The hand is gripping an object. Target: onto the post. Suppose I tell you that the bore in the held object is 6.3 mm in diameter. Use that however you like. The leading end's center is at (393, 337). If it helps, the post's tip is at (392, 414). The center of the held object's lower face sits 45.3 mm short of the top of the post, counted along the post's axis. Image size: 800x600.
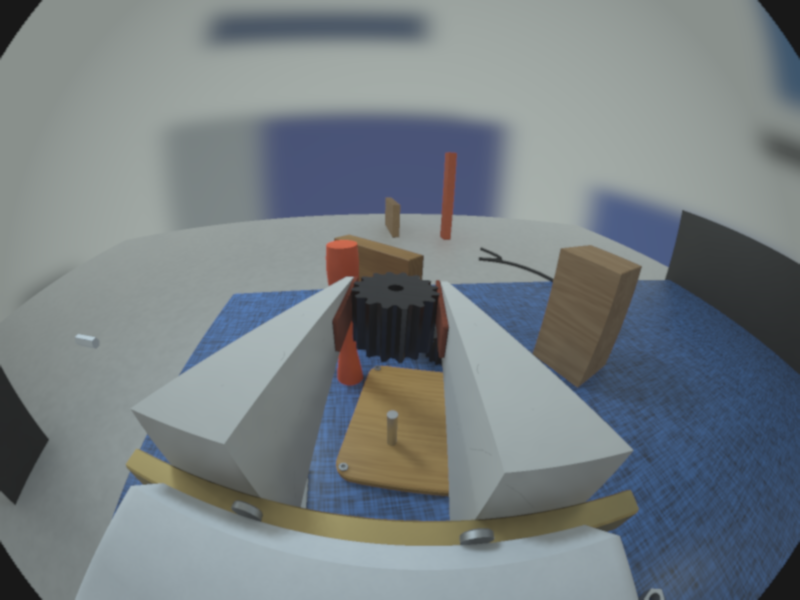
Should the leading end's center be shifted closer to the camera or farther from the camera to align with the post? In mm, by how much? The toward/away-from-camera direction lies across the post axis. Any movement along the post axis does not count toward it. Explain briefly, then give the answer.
Leading end at (393, 337), post at (392, 414)
Gap along the axis ≈ 45.3 mm
Pushed straight on, it lands at (391, 409)
Its miss has a component of 4.9 px farther from the camera
Scale that way ≈ 1.43 px/mm
Offset = 4.9 / 1.43 = 3.4 mm
Answer: 3.4 mm closer
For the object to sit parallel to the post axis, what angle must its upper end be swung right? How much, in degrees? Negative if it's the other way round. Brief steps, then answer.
Leading end at (393, 337)
20 mm back along its center line: (395, 295)
If it were straight, that would be at (394, 295)
The difference has a component of 1.3 px right
At about 2.56 px/mm, that's 1.3 / 2.56 = 0.5 mm
Its upper end leans asin(0.5 / 20) = 1° that way, so its leading end points left
Answer: -1
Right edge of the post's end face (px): (397, 414)
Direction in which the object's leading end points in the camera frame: [-0.06, 0.89, 0.45]
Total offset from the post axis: 3.4 mm
